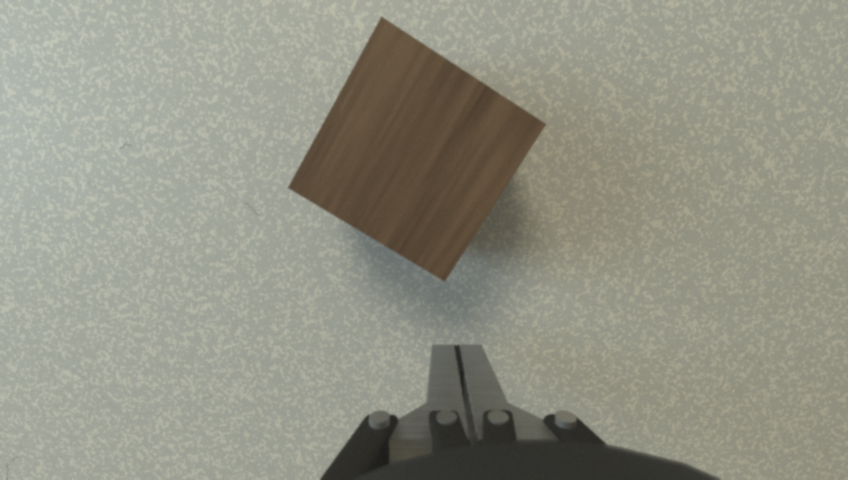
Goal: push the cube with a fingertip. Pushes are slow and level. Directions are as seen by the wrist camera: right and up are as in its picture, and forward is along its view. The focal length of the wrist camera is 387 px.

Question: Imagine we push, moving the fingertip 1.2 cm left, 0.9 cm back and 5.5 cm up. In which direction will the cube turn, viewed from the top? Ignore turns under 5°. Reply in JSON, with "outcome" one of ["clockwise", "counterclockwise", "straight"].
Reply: {"outcome": "straight"}
